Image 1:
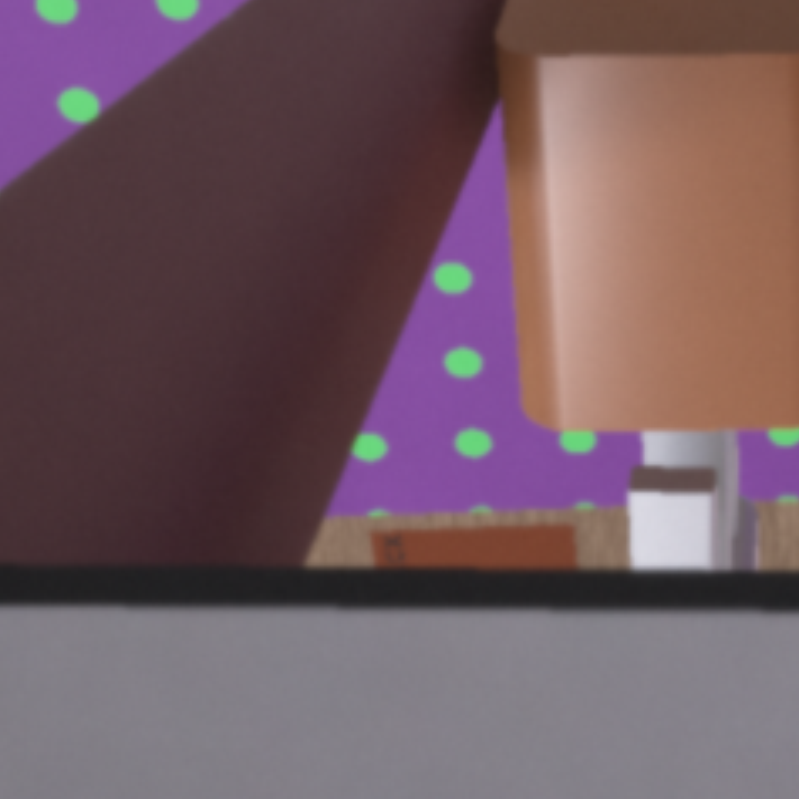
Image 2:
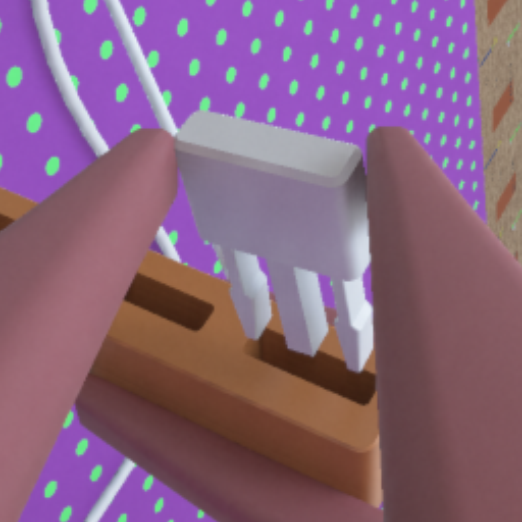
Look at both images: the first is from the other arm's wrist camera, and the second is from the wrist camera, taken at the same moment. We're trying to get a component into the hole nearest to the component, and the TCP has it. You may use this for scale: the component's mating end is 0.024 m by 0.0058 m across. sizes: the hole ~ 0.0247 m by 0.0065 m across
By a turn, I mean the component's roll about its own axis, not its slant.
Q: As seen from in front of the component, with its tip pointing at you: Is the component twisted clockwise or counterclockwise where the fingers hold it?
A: Counterclockwise
